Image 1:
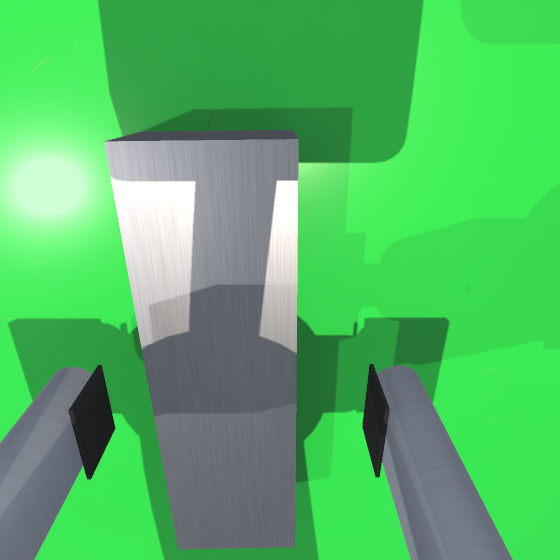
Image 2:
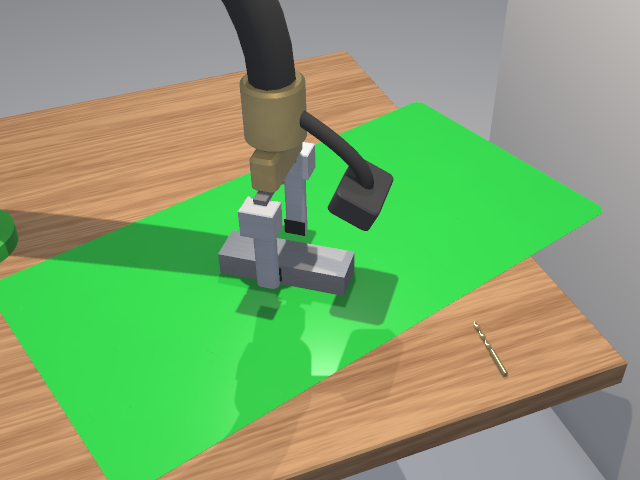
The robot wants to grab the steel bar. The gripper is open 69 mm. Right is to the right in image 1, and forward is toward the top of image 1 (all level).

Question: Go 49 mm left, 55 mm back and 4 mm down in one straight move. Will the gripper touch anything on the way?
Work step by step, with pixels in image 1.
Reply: Path of the gripper's tip: [237, 396] to [97, 521]
Height above the table: 23 mm to 20 mm
After 28 mm, a finger hits the steel bar at [294, 475].
Answer: Yes
